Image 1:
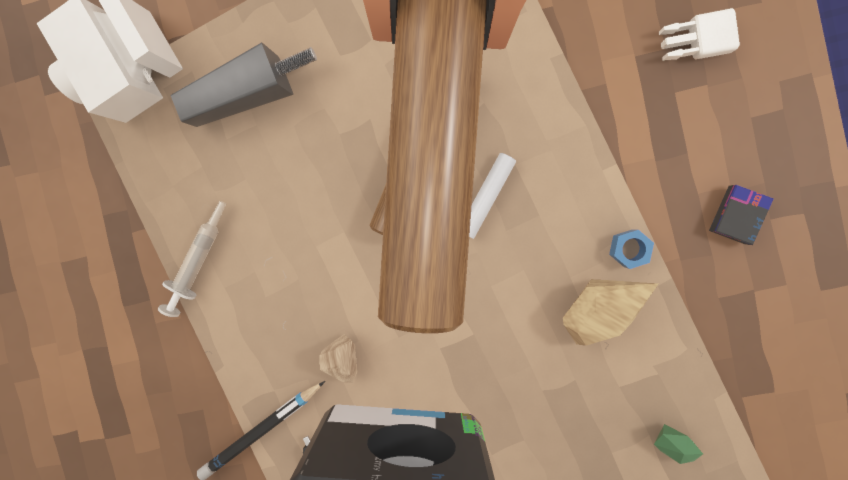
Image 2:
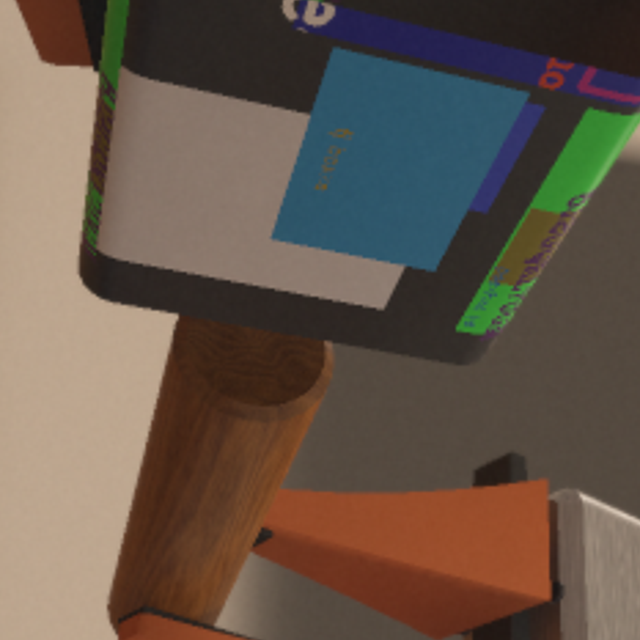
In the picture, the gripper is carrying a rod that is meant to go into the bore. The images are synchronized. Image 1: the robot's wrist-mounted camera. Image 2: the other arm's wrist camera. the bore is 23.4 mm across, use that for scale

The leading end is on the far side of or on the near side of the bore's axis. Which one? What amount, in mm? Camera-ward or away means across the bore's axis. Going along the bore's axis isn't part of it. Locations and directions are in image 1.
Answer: 0.0 mm
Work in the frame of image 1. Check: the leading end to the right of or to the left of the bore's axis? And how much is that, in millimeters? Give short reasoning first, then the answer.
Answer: Leading end at (420, 324), bore at (411, 443)
Gap along the axis ≈ 32.0 mm
Pushed straight in, it lands at (411, 443)
Its miss has a component of 0.3 px right
Scale that way ≈ 3.78 px/mm
Offset = 0.3 / 3.78 = 0.1 mm
Final answer: 0.1 mm right
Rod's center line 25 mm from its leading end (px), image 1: (426, 228)
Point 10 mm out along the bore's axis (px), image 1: (414, 406)
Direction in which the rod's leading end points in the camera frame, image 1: [-0.07, 1.00, 0.05]
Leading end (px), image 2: (256, 343)
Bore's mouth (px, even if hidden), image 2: (309, 193)
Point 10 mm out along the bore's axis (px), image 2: (291, 246)
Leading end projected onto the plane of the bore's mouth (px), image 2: (309, 194)
